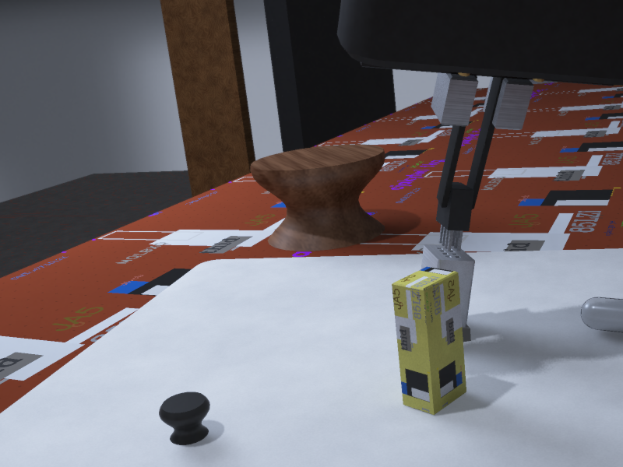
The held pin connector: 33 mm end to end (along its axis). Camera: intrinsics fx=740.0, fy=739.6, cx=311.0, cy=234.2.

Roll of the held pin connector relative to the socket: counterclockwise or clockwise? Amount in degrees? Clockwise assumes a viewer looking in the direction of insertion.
0°
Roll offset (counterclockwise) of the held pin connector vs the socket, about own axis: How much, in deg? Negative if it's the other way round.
0
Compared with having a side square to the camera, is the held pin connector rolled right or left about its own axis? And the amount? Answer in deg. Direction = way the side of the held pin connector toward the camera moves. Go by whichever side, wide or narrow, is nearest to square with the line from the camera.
19° right
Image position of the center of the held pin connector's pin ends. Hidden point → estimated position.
[449, 246]
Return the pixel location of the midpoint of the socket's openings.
[448, 252]
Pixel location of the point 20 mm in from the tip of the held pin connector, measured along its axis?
[454, 209]
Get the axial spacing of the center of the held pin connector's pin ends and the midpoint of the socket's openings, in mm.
3.1
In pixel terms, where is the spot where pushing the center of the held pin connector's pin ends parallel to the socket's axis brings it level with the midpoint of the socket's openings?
[448, 252]
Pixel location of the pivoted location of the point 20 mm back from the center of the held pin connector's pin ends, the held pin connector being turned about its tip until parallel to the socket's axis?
[454, 209]
